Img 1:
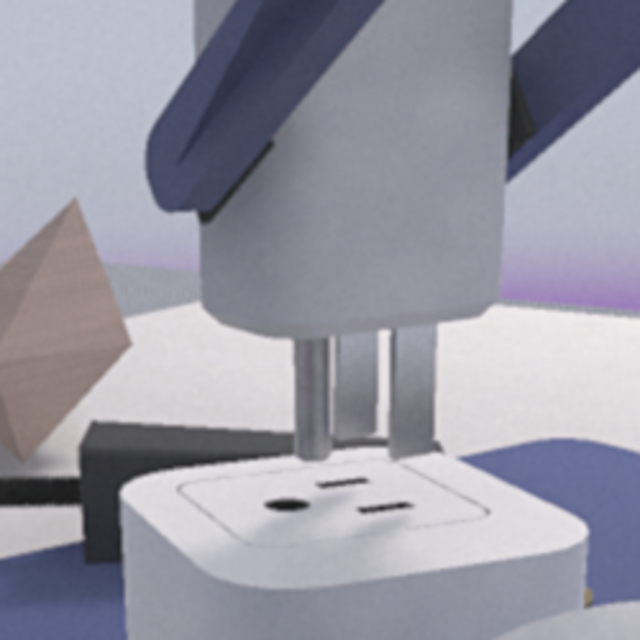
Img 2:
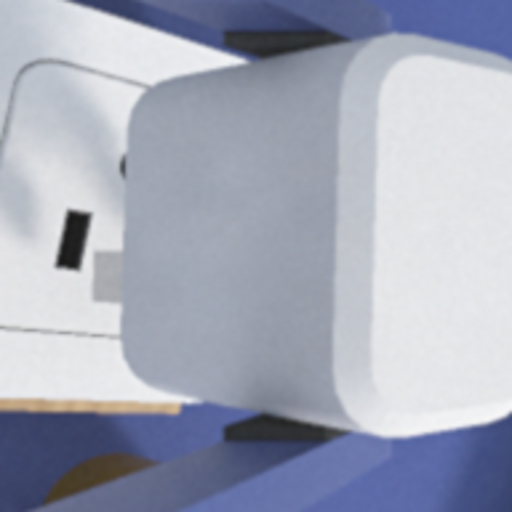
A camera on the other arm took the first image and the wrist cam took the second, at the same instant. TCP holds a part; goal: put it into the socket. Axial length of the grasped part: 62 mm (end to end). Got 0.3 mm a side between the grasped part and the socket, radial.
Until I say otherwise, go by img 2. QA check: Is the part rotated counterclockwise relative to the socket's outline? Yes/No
Yes
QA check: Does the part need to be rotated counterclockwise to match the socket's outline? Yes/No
No
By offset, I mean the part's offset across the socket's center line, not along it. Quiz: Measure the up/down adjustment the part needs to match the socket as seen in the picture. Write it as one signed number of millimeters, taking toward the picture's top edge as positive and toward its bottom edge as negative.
+3 mm
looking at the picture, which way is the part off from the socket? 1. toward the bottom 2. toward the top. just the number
1
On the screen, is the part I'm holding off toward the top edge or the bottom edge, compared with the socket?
bottom
